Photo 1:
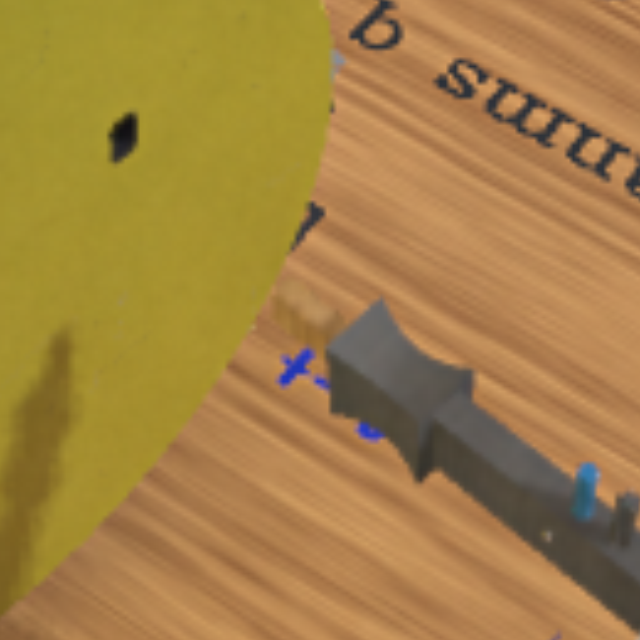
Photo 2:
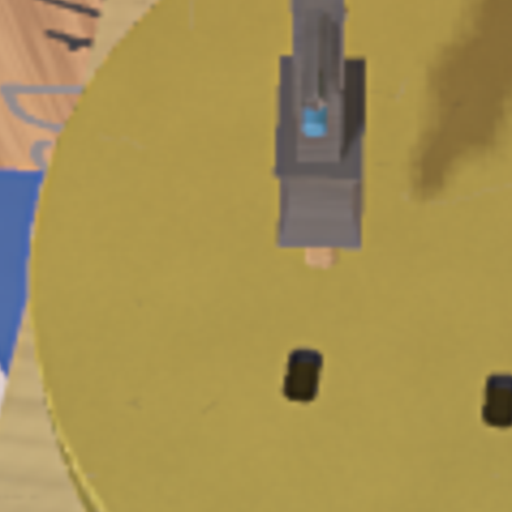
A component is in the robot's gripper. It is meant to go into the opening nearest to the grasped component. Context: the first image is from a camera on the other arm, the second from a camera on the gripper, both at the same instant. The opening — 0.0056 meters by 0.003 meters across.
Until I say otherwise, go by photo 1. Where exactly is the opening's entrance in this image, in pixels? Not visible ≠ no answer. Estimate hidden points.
(123, 138)

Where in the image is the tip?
(283, 298)

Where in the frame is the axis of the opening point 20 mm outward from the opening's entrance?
(280, 268)

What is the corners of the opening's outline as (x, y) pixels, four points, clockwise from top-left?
(110, 127), (135, 109), (136, 148), (111, 166)

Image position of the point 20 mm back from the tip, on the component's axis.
(457, 438)

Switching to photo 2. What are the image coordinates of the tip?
(322, 242)

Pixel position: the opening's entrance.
(302, 374)

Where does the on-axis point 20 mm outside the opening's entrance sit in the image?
(302, 262)

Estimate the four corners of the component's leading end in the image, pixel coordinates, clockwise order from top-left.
(307, 215), (338, 216), (337, 269), (305, 268)

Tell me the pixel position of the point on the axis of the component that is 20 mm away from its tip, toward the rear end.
(320, 106)

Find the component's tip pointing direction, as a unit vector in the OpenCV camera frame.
[-0.01, 0.47, 0.88]

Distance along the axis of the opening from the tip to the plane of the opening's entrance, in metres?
0.022 m

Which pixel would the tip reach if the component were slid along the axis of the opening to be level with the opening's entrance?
(320, 367)

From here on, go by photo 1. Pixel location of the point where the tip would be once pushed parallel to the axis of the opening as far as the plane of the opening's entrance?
(111, 154)

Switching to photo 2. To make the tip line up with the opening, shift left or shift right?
left

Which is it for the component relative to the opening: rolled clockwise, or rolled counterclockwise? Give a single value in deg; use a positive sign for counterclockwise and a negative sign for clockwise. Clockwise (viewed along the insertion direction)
6.3

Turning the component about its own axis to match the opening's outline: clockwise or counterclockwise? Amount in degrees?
6.3° clockwise

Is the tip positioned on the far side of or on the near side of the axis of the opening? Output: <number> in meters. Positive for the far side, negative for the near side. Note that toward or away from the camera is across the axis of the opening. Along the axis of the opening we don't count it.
0.001

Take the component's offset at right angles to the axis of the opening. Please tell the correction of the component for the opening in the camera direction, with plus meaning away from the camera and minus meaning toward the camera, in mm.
-1 mm

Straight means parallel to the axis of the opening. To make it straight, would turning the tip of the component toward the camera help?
Yes

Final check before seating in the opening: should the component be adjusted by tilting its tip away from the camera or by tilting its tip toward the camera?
It should be adjusted by tilting its tip 1.6° toward the camera.
